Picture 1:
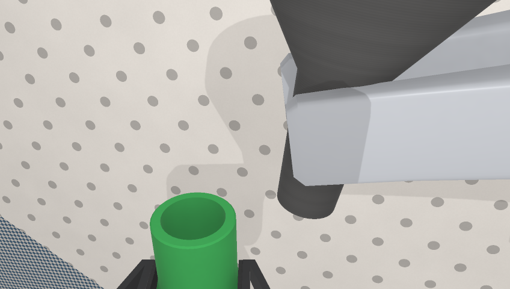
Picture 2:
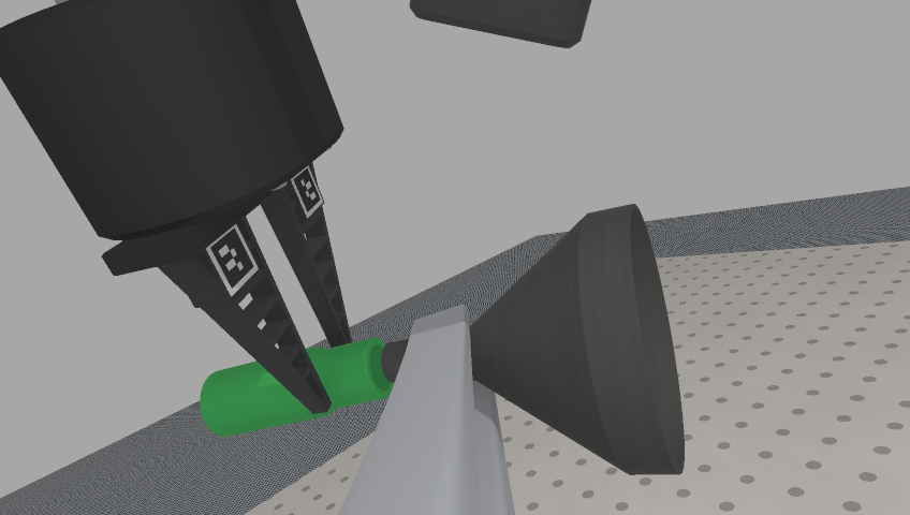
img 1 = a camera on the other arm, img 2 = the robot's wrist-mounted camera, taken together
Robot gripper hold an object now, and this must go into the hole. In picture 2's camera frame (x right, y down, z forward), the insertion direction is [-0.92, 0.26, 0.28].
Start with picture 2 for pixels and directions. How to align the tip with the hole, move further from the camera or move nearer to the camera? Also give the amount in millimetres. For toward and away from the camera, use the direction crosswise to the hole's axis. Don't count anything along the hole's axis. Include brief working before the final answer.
Picture 2: tip at (392, 362), hole at (381, 367)
Picture 1: tip at (305, 199), hole at (193, 217)
Let g be the gap along the axis, d the offset away from picture 2's camera, and s the offset downward in picture 2
s ≈ -0.7 mm
In picture 2 it looks 3.3 mm out along the axis: 0.89 g + 0.45 d = 3.3
In picture 1 it looks 21.3 mm across the axis (right is positive): -0.73 d + 0.68 s = 21.3
Solving: g = 18.8 mm, d = -29.8 mm
So: 29.8 mm further

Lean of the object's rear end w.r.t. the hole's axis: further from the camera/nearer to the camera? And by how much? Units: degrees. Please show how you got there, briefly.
If it were straight, the object would be seen about 65° from end-on
It's seen about 57° from end-on
Its rear end leans 65 - 57 = 8° nearer to the camera, so its tip points further from the camera
So: 8 degrees nearer

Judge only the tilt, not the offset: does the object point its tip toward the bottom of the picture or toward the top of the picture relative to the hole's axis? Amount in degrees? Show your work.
Tip at (392, 362)
50 mm back along its center line: (568, 342)
If it were straight, that would be at (569, 322)
The difference has a component of 19.7 px toward the bottom of the picture
At about 4.13 px/mm, that's 19.7 / 4.13 = 4.8 mm
Its rear end leans asin(4.8 / 50) = 6° that way, so its tip points toward the top of the picture
So: 6 degrees up

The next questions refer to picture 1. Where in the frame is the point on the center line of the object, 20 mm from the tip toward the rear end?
(331, 105)

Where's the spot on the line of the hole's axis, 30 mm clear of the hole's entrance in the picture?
(183, 105)

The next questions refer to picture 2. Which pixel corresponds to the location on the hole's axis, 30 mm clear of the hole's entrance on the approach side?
(463, 348)

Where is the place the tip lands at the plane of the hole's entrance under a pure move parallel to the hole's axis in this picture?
(334, 375)

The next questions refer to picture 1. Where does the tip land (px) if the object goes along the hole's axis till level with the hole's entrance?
(300, 269)
